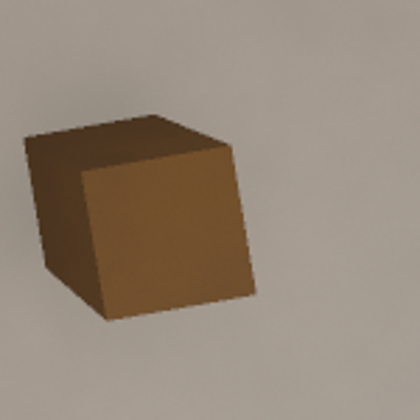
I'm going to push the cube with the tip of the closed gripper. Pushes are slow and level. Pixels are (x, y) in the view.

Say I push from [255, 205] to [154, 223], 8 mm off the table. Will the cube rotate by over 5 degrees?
Yes.
